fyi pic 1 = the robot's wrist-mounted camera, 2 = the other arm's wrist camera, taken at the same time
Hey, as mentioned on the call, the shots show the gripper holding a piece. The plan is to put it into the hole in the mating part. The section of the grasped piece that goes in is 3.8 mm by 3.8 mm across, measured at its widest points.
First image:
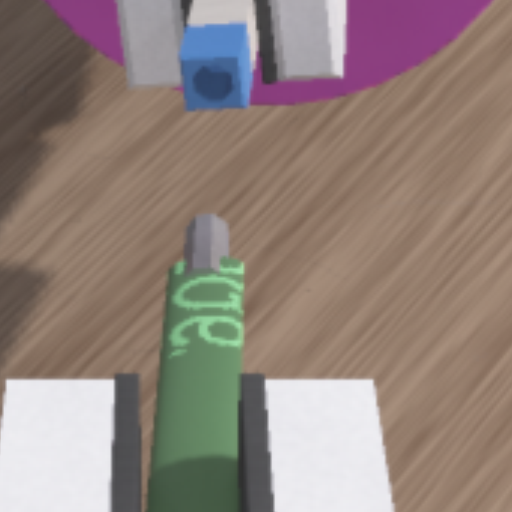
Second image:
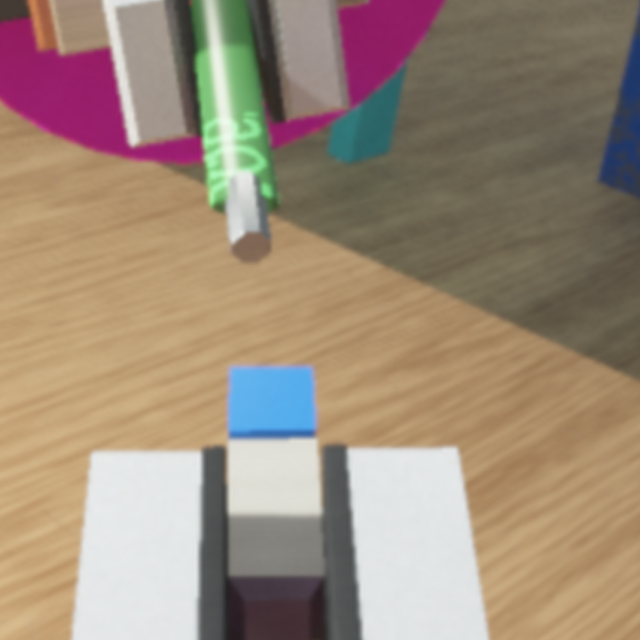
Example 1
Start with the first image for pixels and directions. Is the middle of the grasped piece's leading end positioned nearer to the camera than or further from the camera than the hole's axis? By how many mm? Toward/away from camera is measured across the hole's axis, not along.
3 mm further

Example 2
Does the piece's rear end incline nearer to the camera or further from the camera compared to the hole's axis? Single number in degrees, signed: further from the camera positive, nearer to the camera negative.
-2.8

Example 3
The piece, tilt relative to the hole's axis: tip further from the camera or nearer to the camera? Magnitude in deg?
2.8 degrees further

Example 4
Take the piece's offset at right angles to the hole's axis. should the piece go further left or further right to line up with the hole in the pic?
further left

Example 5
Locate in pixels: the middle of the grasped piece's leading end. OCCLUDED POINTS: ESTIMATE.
(207, 231)

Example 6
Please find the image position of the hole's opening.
(213, 83)

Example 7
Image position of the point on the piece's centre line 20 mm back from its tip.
(201, 350)

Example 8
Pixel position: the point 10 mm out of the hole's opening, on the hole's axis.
(203, 126)

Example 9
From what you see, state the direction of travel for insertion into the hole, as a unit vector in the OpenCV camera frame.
[0.12, -0.38, 0.92]

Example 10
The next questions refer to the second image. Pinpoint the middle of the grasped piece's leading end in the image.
(251, 247)

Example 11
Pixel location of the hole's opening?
(271, 396)

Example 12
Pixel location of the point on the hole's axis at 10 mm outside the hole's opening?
(269, 320)

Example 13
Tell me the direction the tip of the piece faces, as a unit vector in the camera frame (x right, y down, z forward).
[0.08, 0.51, -0.86]

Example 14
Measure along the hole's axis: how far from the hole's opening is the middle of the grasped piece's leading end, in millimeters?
25 mm

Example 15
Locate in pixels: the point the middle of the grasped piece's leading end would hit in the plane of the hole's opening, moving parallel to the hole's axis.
(253, 425)

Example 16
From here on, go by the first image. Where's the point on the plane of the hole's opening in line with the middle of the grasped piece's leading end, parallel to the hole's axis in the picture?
(229, 108)

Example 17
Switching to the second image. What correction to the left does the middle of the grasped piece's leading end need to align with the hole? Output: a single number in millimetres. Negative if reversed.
-1

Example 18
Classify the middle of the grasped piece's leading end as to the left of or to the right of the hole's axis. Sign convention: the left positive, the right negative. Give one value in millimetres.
1
